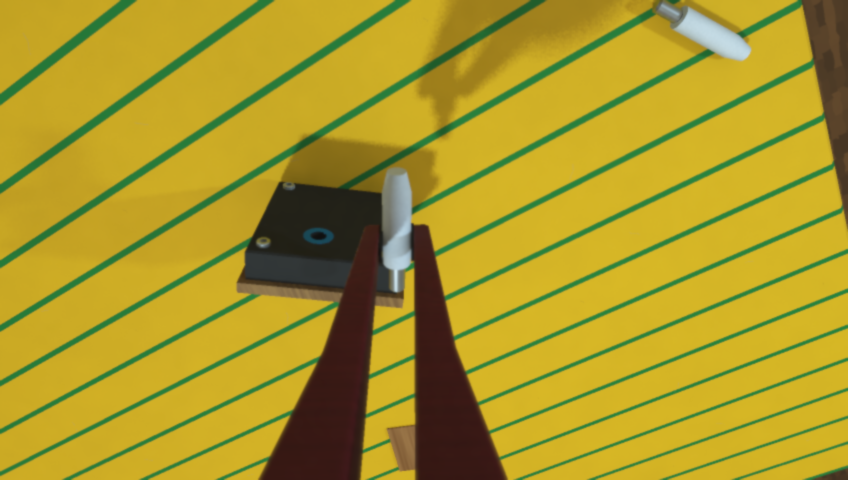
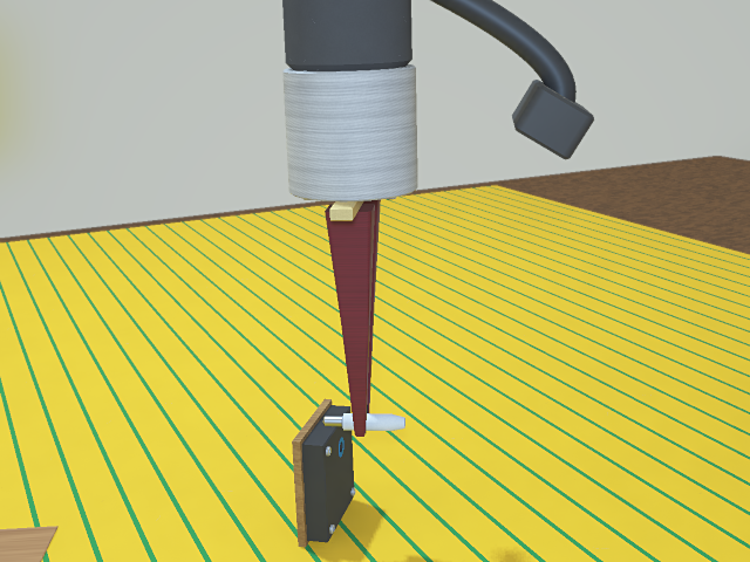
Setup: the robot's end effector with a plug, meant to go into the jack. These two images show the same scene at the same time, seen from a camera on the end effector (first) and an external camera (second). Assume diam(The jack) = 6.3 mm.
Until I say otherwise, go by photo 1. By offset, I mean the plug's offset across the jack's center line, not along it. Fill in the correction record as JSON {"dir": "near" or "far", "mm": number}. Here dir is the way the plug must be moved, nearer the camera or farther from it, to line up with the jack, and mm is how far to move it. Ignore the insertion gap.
{"dir": "far", "mm": 30.6}

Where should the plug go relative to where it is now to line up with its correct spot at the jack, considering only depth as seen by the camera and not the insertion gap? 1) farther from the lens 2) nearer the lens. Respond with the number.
1

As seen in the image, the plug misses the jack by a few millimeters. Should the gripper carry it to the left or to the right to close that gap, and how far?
To the left, 29.7 mm

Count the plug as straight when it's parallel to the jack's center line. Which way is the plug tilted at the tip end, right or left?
Right
